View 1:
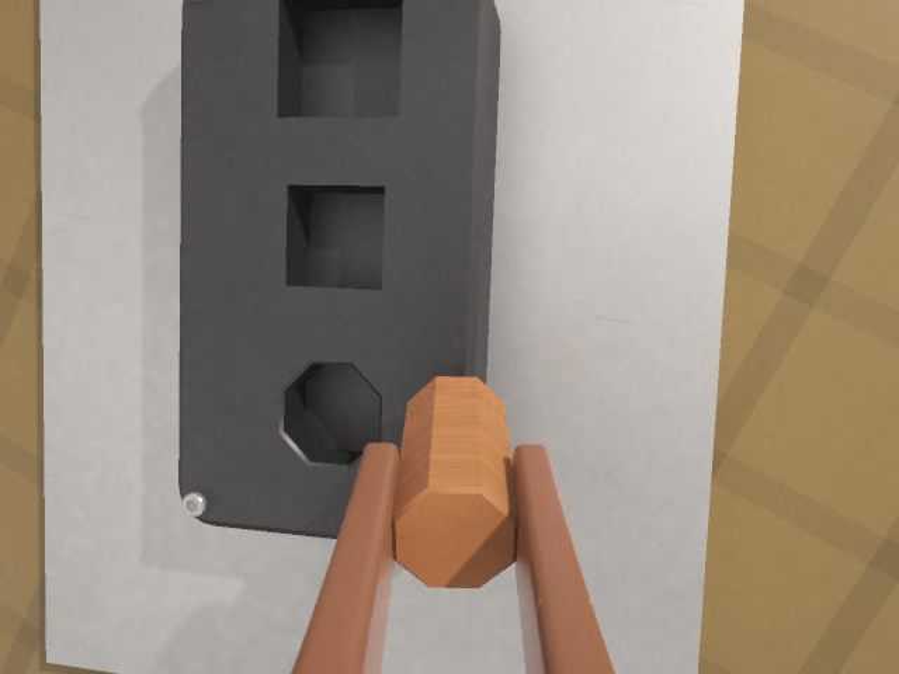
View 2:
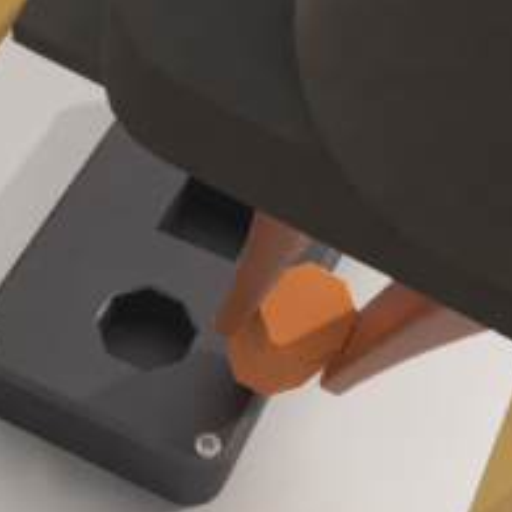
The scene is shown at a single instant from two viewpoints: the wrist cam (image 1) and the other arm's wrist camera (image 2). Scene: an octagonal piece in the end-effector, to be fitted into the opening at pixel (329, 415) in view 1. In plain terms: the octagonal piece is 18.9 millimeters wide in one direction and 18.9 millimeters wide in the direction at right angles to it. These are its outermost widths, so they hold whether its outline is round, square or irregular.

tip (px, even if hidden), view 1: [456, 417]
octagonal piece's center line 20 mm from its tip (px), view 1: [455, 475]
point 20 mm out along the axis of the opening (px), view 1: [292, 434]
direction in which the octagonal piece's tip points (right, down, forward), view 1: [0.01, -0.39, 0.92]
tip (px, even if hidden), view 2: [269, 352]
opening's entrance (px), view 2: [146, 326]
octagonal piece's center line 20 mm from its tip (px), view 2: [288, 332]
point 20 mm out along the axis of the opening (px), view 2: [154, 274]
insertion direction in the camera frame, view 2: [0.00, 0.57, 0.82]
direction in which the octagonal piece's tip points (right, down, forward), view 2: [0.01, 0.23, 0.97]
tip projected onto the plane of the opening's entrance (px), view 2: [264, 367]
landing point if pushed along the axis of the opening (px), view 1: [461, 412]
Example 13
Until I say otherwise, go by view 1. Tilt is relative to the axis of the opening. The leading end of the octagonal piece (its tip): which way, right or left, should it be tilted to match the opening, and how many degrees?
Right, 9°
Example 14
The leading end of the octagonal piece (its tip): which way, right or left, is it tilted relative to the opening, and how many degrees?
Left, 9°
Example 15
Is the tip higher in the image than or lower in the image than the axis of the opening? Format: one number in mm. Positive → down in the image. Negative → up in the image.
-1.6
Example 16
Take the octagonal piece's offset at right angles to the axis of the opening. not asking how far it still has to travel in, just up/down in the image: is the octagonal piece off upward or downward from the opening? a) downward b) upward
b
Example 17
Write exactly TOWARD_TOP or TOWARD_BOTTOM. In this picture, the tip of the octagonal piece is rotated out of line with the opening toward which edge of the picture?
TOWARD_TOP
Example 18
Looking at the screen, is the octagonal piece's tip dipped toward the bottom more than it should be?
No
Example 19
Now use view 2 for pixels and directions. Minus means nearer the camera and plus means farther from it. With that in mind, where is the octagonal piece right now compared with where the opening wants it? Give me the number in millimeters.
-3.9 mm
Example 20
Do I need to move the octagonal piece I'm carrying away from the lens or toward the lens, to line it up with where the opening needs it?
I need to move it away from the lens.
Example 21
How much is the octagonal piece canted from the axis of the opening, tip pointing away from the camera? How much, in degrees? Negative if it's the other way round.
21
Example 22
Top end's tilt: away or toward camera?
toward
